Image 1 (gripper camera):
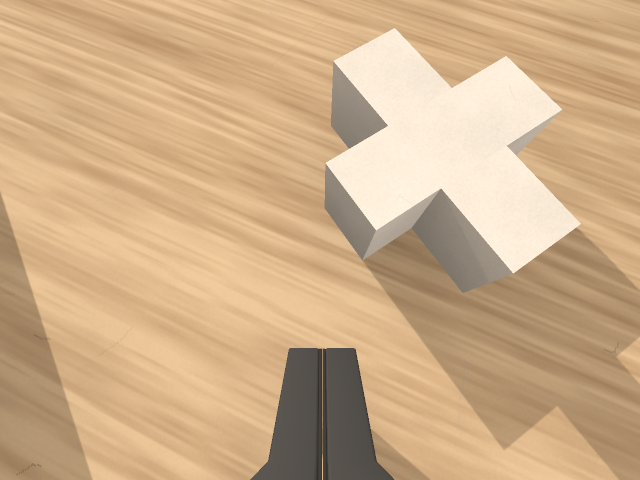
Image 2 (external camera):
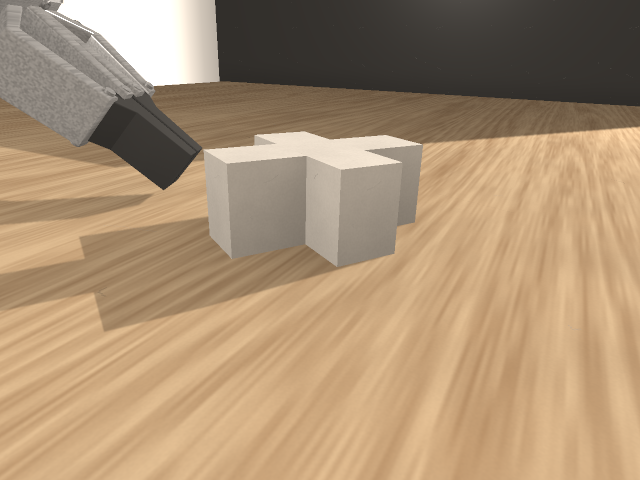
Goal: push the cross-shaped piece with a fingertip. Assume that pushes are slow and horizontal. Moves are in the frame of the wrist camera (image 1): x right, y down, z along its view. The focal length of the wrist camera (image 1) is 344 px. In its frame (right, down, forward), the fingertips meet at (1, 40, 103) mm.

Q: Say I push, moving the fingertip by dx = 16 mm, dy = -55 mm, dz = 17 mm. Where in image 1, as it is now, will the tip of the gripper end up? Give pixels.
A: (367, 199)

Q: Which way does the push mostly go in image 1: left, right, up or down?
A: up

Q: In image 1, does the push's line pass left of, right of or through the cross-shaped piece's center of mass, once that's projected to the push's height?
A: Left of it

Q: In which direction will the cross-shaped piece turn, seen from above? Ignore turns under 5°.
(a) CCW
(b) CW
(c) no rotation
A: b
